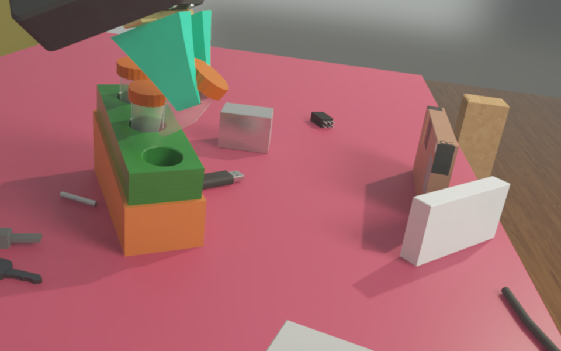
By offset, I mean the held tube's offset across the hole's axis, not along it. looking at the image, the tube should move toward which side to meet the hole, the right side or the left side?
the right side
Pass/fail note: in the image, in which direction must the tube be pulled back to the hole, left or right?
Right
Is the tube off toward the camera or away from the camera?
toward the camera
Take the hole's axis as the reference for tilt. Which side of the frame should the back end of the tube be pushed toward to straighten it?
Left
